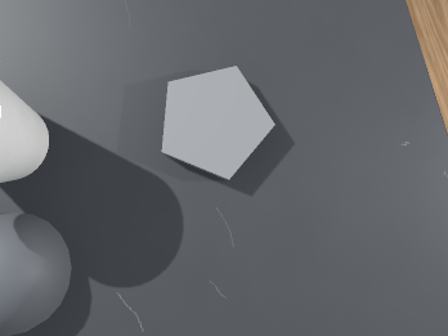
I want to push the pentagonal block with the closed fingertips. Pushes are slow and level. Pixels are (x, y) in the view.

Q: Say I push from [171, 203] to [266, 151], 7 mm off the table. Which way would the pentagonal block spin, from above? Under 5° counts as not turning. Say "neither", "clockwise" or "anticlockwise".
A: anticlockwise
